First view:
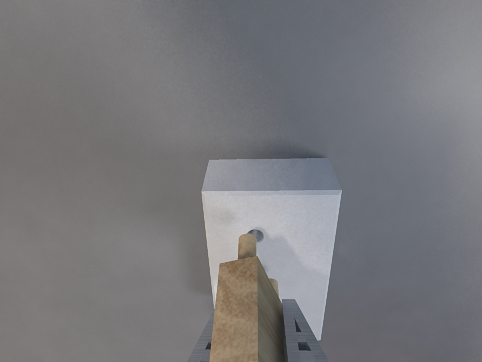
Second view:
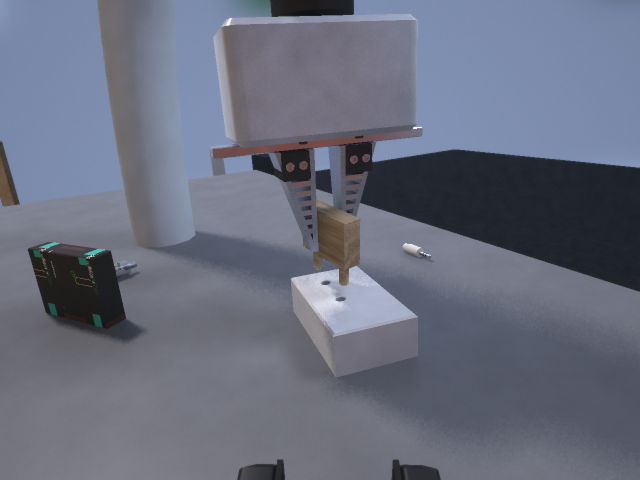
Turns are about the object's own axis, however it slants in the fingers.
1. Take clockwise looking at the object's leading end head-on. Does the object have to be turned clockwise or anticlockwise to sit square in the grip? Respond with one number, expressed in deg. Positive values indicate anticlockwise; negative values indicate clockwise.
18

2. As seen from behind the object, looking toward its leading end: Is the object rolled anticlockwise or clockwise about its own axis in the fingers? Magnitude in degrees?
anticlockwise, 18 deg
